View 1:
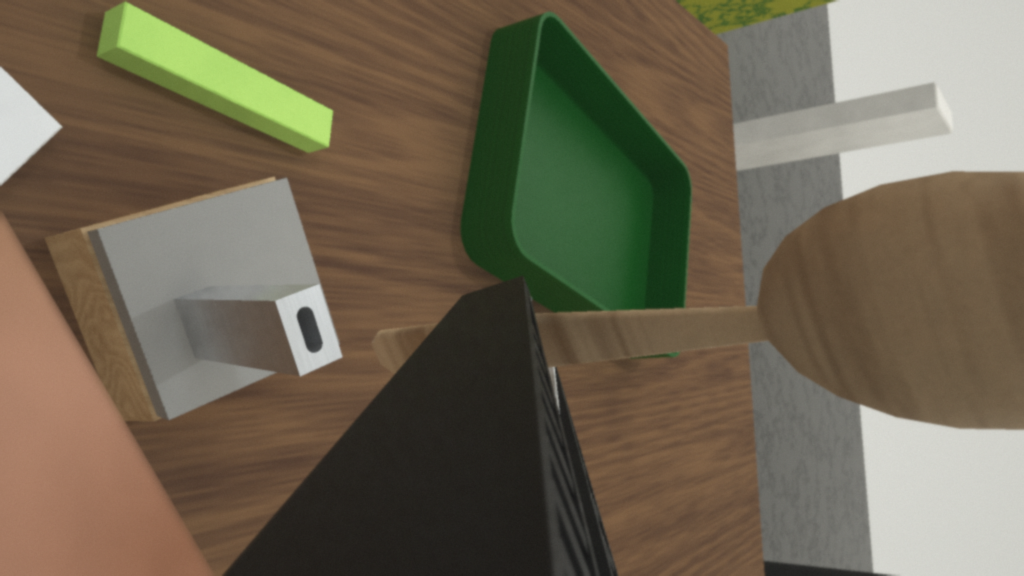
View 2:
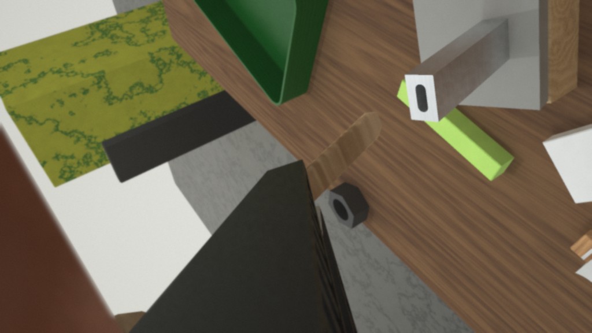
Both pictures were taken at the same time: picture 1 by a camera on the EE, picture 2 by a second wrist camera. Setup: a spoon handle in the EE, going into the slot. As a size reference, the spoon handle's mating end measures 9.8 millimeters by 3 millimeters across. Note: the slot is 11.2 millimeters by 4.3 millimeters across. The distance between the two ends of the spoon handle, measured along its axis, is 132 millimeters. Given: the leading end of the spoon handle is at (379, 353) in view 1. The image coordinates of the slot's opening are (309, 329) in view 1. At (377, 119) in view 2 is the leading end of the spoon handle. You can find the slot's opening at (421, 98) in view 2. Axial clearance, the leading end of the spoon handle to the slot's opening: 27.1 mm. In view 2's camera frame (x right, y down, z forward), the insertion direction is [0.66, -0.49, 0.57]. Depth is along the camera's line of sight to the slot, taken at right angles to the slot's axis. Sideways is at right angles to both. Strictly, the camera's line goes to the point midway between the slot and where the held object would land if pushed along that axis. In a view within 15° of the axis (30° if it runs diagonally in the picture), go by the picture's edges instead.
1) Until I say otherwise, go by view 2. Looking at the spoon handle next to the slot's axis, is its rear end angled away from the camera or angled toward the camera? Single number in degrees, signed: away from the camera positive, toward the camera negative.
3.4

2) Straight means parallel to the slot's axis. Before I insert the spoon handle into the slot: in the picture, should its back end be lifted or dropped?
Lifted

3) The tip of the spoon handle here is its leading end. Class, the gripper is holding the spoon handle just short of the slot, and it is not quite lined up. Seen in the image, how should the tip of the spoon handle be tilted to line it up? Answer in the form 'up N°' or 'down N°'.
down 4.9°

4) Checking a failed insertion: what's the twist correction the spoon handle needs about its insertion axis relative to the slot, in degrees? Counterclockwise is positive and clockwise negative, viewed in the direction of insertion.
-6.8°

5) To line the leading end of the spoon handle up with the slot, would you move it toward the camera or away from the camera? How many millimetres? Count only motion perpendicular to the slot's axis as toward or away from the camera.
Away, 2.2 mm

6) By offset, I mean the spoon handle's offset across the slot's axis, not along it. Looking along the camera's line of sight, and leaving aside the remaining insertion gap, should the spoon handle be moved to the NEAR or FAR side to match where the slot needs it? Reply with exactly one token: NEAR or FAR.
FAR

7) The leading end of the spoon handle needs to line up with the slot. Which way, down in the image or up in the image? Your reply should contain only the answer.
Down
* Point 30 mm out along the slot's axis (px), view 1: (380, 335)
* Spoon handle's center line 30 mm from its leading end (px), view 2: (323, 171)
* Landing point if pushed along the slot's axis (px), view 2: (419, 87)
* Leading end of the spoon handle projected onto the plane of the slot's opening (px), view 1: (316, 346)
